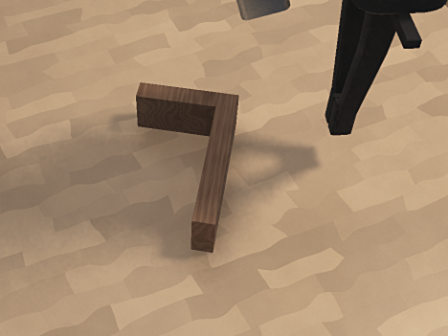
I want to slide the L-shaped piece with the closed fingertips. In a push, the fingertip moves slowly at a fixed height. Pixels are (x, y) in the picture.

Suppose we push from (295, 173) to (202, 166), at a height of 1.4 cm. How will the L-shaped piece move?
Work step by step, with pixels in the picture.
In the picture, it goes mostly left.
The center of mass is at (202, 147).
The push's line passes below the center of mass.
Pushing left, below the center of mass, turns it clockwise.
Answer: It slides, and turns clockwise by about 10° (seen from above).
